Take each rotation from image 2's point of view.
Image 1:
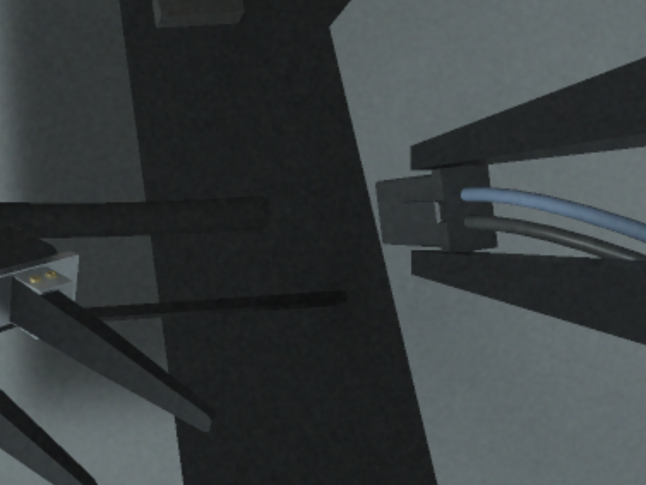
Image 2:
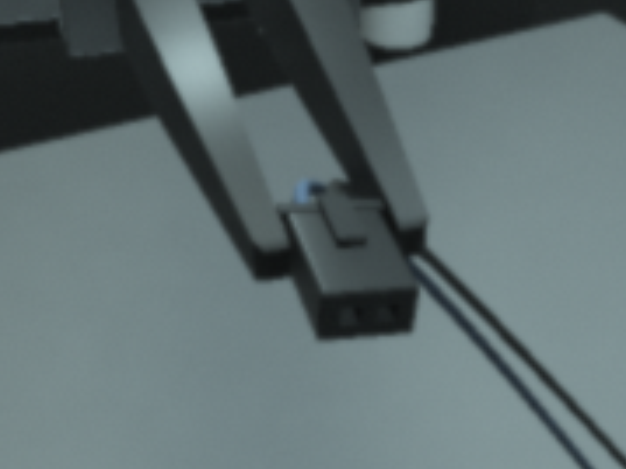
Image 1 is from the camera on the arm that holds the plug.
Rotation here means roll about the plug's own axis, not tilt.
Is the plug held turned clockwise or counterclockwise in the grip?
Clockwise
